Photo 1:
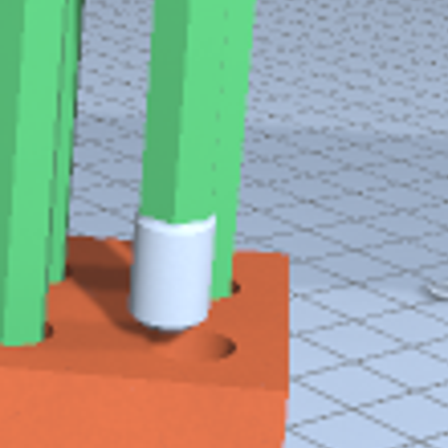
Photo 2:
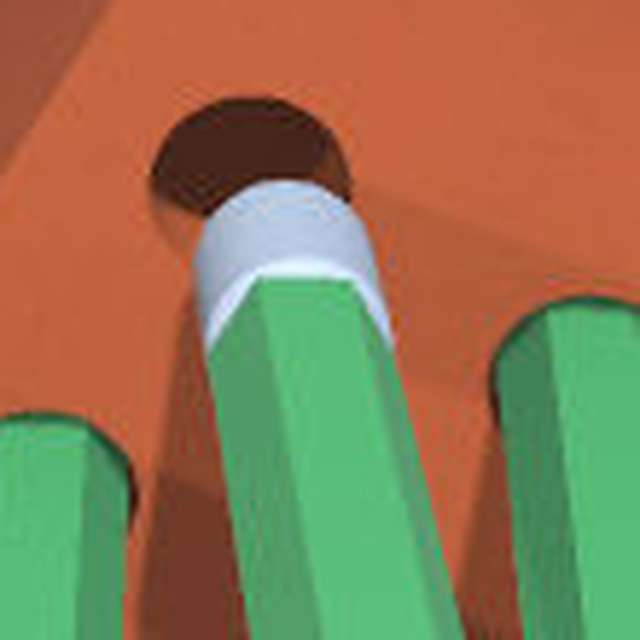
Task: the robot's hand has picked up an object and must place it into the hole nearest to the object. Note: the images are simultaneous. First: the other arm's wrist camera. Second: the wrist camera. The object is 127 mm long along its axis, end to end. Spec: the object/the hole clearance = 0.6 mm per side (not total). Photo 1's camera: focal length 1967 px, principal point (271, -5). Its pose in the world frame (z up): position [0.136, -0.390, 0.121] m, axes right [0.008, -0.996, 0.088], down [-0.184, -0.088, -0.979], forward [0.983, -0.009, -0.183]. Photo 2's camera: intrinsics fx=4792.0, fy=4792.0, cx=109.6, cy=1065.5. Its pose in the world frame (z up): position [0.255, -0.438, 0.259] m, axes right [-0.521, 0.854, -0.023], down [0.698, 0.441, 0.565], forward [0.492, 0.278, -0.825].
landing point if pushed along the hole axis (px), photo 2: (281, 240)
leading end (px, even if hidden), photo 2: (281, 260)
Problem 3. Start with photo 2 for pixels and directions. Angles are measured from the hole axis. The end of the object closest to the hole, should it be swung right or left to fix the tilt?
It should be swung right.
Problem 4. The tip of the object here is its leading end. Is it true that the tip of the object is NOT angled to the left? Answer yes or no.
no
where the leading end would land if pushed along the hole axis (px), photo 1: (166, 337)
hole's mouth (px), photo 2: (250, 190)
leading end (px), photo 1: (167, 317)
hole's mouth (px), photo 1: (190, 344)
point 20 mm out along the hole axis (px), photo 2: (250, 376)
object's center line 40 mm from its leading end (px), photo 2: (348, 595)
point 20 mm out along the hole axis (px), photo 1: (205, 163)
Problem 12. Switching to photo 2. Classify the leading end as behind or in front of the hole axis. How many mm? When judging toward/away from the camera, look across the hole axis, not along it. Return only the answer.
behind, 2.6 mm
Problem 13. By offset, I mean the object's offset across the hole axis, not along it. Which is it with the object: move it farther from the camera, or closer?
Move it closer to the camera, 2.6 mm.
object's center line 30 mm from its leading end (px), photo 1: (187, 53)
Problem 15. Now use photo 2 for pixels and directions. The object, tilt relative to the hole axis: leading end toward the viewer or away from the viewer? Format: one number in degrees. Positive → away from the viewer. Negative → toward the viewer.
5
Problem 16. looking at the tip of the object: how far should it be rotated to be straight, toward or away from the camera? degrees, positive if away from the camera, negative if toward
-5°
